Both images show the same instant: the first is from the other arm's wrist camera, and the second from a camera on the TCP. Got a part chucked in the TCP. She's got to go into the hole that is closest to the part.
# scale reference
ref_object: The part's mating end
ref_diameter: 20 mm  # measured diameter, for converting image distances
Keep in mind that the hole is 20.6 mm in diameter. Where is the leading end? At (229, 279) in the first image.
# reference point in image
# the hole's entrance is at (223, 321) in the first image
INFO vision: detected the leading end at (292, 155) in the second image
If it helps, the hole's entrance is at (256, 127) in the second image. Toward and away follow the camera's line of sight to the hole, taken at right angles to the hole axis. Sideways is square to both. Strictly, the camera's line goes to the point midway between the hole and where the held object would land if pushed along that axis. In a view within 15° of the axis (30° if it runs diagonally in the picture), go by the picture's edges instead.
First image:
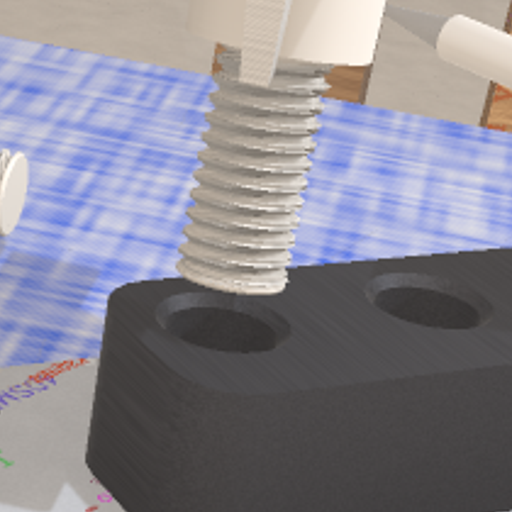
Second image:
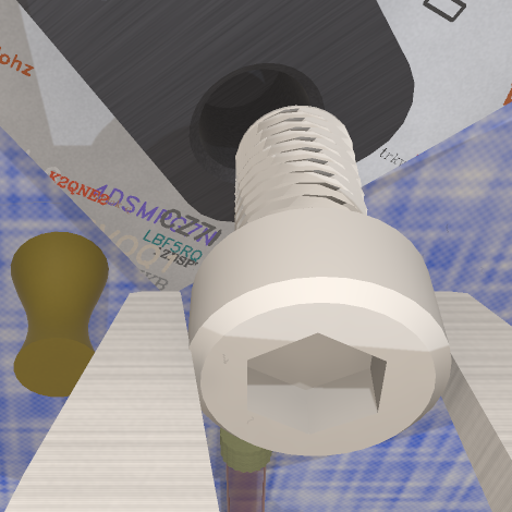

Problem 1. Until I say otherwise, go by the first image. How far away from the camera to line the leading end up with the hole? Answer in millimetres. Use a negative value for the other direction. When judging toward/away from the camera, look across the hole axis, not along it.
5
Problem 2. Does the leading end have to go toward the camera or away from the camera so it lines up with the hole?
away
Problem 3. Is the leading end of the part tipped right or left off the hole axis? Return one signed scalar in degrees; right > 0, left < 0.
-1
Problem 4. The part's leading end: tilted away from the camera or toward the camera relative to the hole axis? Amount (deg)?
toward, 9°
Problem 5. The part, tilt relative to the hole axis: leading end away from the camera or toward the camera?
toward
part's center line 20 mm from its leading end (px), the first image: (253, 163)
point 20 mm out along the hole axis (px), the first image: (242, 215)
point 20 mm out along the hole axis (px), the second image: (277, 188)
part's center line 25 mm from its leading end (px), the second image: (300, 240)
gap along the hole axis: 10 mm
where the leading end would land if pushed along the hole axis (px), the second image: (281, 126)
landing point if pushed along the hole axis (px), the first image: (220, 332)
